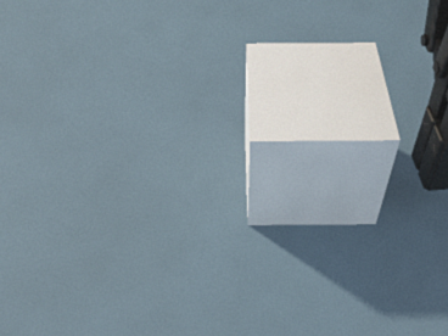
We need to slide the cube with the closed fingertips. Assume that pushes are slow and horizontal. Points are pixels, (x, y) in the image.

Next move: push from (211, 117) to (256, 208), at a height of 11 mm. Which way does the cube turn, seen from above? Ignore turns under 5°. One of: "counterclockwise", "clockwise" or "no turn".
counterclockwise

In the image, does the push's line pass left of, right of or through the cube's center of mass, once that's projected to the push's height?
Left of it

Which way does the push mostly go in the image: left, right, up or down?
down
